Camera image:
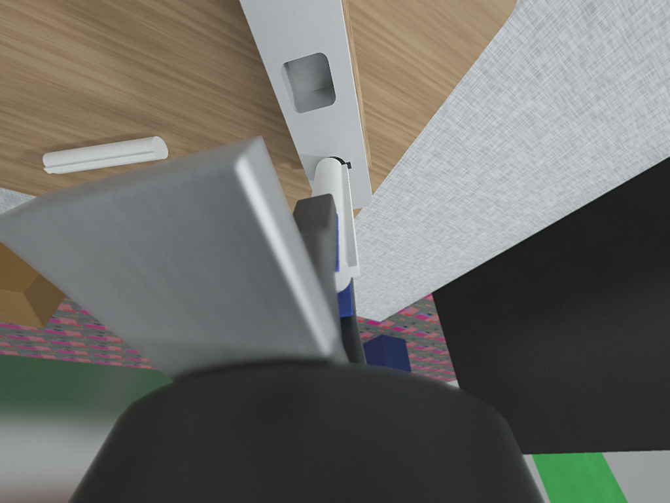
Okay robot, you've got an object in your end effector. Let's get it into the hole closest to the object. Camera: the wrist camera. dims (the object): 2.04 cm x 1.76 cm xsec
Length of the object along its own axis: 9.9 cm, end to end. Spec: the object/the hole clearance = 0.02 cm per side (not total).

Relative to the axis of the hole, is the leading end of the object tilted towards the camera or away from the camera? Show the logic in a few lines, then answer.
If it were straight, the object would be seen about 34° from end-on
It's seen about 20° from end-on
Its back end leans 34 - 20 = 14° towards the camera, so its leading end points away from the camera
Answer: Away
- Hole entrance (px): [332, 169]
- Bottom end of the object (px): [329, 171]
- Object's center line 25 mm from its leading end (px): [328, 187]
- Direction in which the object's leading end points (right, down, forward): [0.00, -0.60, 0.80]
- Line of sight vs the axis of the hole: 34 degrees
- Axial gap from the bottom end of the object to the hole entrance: 2.4 mm
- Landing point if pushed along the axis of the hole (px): [329, 169]
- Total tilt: 14 degrees
